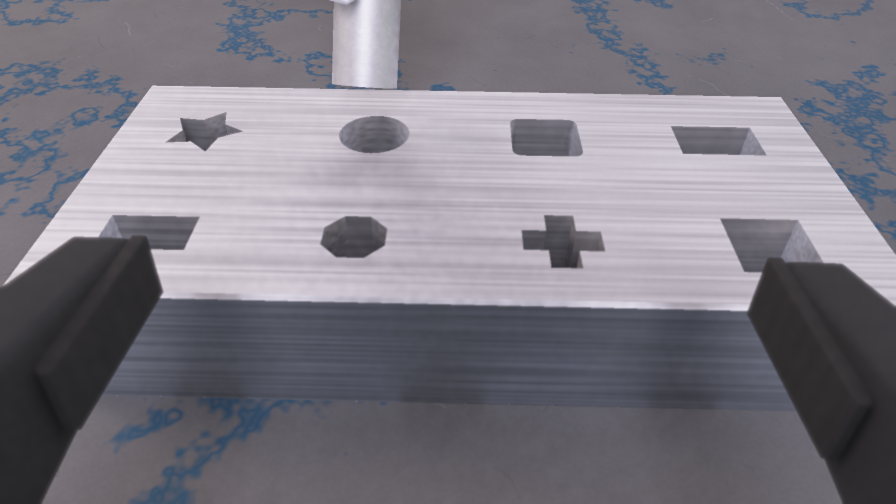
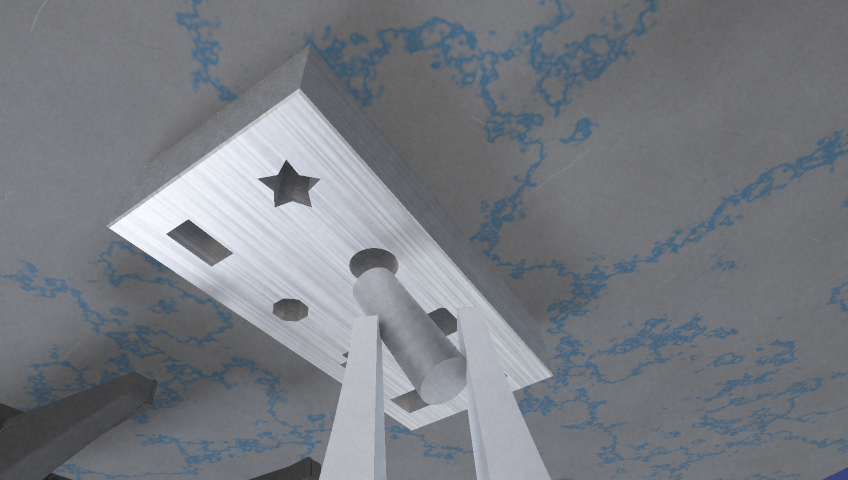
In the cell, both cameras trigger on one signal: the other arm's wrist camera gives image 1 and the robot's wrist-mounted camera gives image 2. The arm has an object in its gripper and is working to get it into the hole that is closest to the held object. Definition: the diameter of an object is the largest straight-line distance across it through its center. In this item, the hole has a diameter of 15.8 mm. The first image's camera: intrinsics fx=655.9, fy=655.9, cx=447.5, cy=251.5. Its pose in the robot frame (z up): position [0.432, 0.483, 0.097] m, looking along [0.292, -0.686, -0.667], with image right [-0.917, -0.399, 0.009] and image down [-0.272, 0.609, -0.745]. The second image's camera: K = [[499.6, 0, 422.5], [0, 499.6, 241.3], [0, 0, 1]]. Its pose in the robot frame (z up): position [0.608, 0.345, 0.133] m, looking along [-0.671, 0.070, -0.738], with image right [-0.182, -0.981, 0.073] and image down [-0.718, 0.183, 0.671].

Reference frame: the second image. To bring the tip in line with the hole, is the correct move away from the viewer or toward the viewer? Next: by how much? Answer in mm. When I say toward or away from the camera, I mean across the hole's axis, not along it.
Away, 1.9 mm
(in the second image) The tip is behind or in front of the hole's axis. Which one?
In front
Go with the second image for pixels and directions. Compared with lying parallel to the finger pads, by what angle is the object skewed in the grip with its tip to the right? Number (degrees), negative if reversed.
-24
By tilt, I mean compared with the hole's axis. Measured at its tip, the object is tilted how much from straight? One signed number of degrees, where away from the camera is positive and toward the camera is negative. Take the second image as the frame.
+14°
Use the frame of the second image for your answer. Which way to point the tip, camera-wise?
Toward the camera.
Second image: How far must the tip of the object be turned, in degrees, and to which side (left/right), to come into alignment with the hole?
23 degrees, right
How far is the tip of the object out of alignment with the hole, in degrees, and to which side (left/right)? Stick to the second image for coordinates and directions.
23 degrees, left
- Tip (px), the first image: (364, 86)
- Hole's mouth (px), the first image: (374, 133)
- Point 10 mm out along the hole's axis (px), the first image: (371, 93)
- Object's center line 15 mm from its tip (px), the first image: (367, 12)
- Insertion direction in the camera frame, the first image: [-0.01, 0.75, 0.67]
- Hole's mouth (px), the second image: (373, 266)
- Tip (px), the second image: (374, 287)
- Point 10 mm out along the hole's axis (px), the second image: (374, 289)
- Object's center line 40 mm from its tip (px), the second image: (439, 372)
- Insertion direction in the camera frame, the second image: [-0.07, -0.67, 0.74]
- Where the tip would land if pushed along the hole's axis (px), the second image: (374, 261)
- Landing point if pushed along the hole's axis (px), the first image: (368, 130)
